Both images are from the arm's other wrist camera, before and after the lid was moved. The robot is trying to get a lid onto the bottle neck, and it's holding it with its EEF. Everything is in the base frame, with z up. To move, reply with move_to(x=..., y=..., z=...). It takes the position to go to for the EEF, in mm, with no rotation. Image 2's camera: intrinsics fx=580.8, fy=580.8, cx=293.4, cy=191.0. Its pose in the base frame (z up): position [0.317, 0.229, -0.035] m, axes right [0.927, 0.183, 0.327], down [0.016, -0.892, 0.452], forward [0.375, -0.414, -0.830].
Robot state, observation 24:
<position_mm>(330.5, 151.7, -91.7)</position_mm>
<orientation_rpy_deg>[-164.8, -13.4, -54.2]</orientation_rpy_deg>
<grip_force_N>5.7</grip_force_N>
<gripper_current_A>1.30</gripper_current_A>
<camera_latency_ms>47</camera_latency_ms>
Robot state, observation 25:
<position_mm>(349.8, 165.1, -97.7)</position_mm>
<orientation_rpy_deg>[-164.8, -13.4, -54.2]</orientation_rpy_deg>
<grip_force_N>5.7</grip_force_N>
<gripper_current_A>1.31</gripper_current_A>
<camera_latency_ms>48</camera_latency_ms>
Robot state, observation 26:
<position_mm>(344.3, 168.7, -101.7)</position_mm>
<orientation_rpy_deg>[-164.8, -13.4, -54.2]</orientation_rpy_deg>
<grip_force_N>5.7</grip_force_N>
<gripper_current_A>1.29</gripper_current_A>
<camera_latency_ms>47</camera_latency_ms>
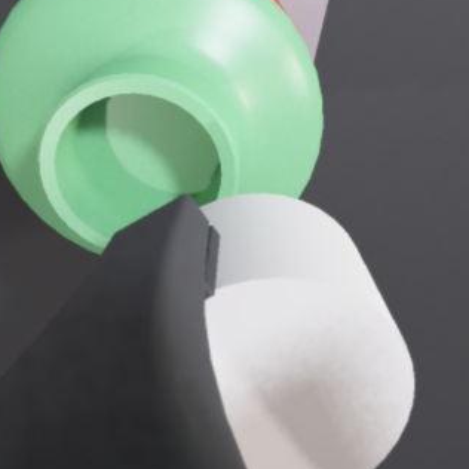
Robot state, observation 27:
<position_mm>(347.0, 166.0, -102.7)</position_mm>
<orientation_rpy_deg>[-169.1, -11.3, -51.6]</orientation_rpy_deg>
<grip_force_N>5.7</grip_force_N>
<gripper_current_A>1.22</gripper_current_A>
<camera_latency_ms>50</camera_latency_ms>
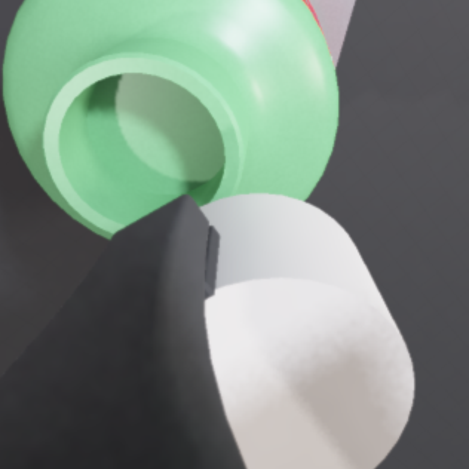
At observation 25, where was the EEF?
(349.8, 165.1, -97.7)

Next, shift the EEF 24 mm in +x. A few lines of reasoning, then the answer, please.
Now at (347.0, 166.0, -102.7)
Move by (24.0, 0.0, 0.0)
x: 347.0 + 24.0 = 371.0
y: 166.0 + 0.0 = 166.0
z: -102.7 + 0.0 = -102.7
So: move_to(x=371.0, y=166.0, z=-102.7)

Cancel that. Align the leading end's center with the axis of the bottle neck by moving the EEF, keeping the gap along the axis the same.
move_to(x=324.2, y=186.4, z=-111.2)
